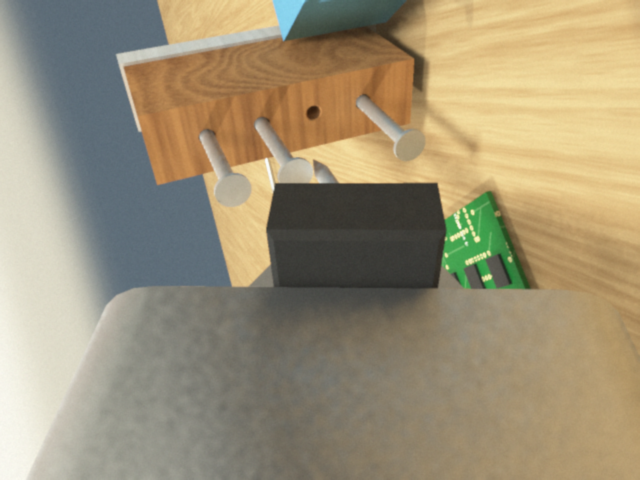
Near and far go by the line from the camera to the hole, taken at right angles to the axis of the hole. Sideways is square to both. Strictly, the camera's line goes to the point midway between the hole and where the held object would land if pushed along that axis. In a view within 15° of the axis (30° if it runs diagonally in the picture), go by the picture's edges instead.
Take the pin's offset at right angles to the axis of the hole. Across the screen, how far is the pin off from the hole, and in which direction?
8.0 mm to the left
